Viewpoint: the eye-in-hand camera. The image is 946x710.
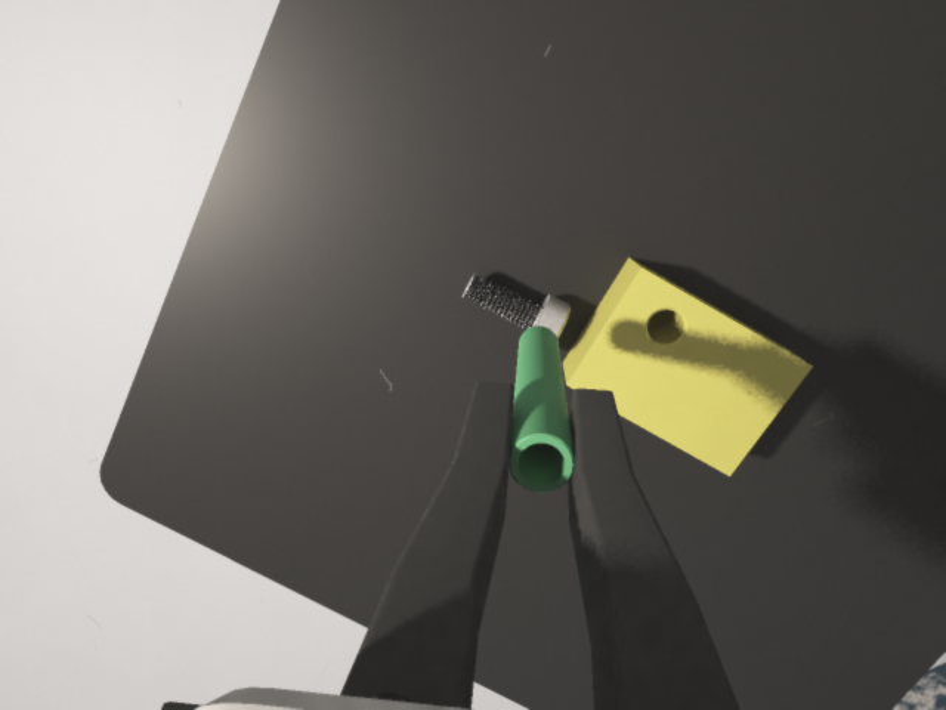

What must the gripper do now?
Move the held tube 47.7 mm to the right and 2.5 mm toward the bottom of the picture. Then push it straight in.
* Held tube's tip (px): [538, 344]
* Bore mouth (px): [666, 327]
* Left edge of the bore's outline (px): [647, 327]
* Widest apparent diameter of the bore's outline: 37 px
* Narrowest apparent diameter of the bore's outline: 34 px
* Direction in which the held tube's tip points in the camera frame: [0.09, -0.28, 0.96]
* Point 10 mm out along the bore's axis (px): [672, 334]
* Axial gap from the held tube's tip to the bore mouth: 38.3 mm
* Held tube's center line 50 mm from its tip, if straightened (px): [541, 398]
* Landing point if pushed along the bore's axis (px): [537, 318]
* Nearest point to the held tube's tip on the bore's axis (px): [691, 356]
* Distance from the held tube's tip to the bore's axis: 47.7 mm
